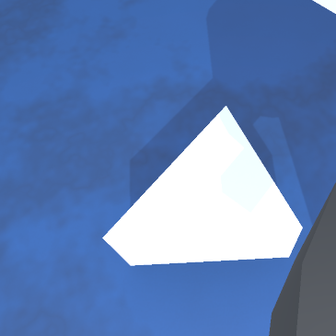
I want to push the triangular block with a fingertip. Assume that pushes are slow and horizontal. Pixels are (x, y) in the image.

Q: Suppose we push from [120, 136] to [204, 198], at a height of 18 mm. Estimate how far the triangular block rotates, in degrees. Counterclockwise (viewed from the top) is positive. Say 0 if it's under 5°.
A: 0
